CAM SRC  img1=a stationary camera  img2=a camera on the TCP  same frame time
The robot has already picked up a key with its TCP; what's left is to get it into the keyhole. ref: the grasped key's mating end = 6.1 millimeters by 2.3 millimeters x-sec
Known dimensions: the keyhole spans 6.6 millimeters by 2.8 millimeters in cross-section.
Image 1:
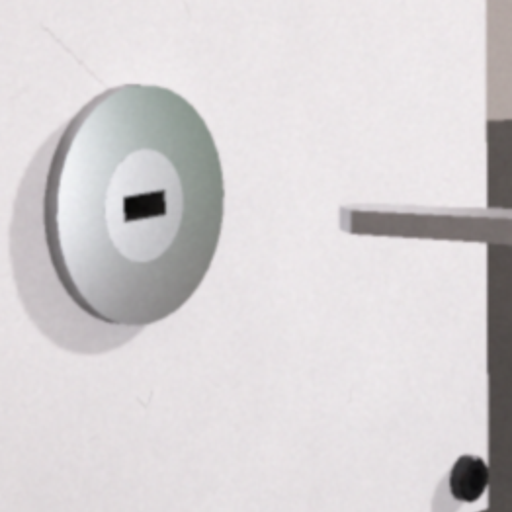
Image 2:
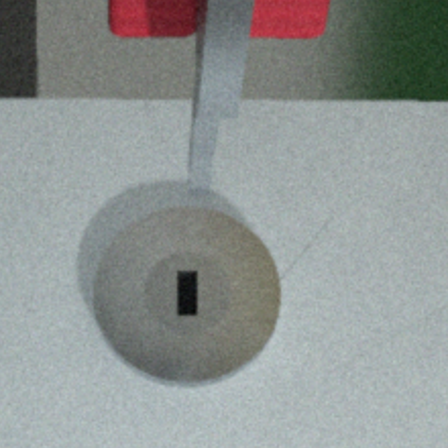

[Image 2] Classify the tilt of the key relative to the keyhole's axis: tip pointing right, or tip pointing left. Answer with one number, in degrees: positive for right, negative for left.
0
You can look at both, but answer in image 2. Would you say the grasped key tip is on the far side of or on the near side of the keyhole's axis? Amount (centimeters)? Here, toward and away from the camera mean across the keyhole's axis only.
far side, 0.01 cm
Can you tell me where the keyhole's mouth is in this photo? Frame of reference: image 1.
(144, 205)
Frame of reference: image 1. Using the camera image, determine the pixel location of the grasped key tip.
(345, 216)
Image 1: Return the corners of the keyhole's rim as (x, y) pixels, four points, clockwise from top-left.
(122, 196), (164, 189), (165, 215), (123, 222)
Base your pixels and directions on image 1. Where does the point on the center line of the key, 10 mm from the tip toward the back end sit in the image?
(432, 221)
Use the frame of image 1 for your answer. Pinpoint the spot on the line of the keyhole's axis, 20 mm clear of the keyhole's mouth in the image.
(291, 214)
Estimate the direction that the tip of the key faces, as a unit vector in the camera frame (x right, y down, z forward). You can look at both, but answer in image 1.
[-0.63, -0.12, 0.77]
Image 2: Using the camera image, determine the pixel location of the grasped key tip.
(197, 189)
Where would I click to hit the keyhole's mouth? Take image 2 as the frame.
(187, 292)
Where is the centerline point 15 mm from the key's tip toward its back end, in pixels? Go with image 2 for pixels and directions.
(205, 109)
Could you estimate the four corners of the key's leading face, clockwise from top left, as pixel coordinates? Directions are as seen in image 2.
(187, 181), (208, 181), (208, 196), (187, 196)
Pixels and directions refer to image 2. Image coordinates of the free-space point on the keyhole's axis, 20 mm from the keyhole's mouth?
(194, 219)
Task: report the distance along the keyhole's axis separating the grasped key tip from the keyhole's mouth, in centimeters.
2.67 cm
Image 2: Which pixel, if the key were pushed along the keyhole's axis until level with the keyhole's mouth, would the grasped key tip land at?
(187, 292)
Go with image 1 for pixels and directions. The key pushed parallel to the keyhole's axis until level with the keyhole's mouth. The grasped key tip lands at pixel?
(144, 205)
